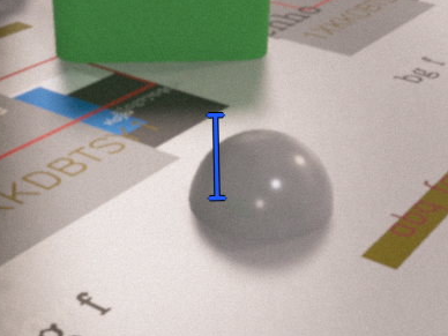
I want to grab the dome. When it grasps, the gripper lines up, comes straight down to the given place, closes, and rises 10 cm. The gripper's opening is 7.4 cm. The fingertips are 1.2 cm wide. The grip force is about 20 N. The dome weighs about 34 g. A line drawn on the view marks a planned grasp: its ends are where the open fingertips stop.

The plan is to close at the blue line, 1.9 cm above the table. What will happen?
It slips out as the fingers close.
